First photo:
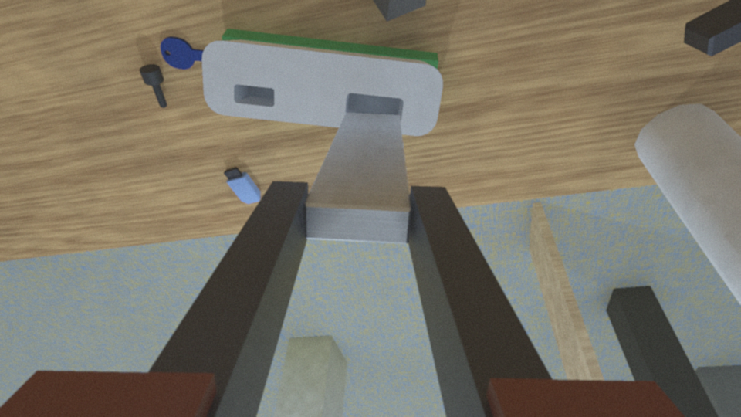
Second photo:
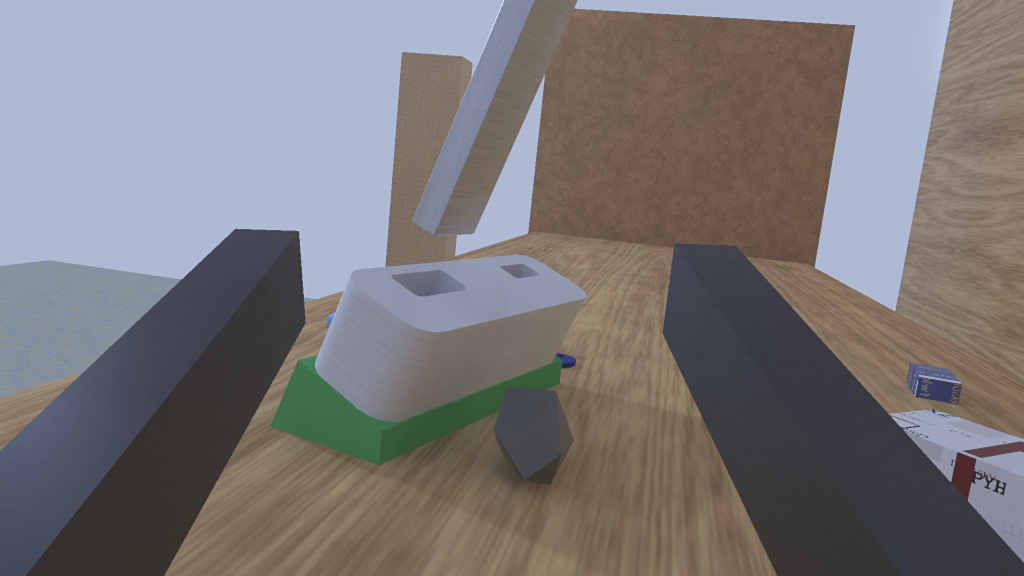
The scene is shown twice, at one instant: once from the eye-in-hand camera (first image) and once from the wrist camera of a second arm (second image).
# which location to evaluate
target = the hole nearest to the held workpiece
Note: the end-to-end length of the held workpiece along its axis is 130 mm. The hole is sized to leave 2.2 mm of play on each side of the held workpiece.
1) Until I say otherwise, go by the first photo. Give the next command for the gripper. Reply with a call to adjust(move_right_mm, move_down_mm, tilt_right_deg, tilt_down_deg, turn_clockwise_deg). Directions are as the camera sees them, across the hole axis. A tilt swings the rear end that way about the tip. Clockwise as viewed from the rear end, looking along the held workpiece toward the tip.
adjust(1.1, -4.8, 2, -1, 4)

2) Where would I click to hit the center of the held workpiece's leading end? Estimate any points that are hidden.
(372, 123)

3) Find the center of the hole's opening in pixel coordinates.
(374, 108)

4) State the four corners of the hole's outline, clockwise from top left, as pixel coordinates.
(346, 92), (404, 98), (400, 125), (344, 118)

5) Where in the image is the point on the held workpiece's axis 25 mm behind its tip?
(370, 134)

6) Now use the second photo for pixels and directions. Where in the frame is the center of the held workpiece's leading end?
(443, 229)

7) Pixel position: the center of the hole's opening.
(430, 282)

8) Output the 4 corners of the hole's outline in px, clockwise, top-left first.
(388, 275), (441, 269), (469, 289), (418, 297)

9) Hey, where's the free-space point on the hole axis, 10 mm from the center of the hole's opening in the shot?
(440, 261)

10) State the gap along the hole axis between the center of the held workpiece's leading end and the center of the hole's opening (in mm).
22

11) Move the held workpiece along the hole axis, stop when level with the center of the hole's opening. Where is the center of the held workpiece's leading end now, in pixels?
(422, 276)

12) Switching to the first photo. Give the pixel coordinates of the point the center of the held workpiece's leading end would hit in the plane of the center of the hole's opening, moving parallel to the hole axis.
(372, 116)

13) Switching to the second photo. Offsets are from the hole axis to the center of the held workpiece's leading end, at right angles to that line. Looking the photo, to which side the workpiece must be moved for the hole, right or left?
Right

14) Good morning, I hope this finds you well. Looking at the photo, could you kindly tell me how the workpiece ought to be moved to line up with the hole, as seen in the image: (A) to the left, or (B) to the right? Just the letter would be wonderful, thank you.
B

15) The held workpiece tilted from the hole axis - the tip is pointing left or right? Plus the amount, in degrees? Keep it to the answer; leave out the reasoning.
0°

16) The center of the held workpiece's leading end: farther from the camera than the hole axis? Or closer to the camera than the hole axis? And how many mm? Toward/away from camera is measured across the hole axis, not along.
3 mm farther

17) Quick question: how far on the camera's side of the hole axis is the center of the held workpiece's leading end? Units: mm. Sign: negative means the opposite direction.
-3
